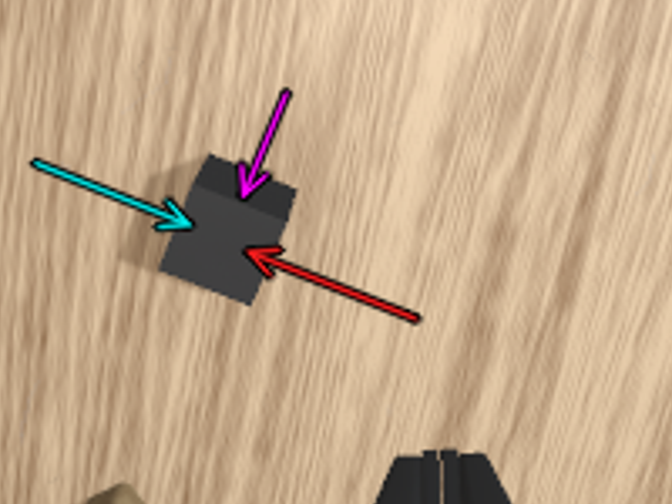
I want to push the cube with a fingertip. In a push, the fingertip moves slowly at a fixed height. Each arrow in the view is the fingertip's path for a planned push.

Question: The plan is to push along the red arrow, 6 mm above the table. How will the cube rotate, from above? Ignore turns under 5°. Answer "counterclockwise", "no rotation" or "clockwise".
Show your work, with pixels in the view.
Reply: The push goes from (416, 318) to (249, 252).
In the view, it goes mostly left.
The center of mass is at (229, 228). Projected to the push's height, it's at (234, 217).
The push's line passes below the center of mass.
Pushing left, below the center of mass, turns it clockwise.
Answer: clockwise
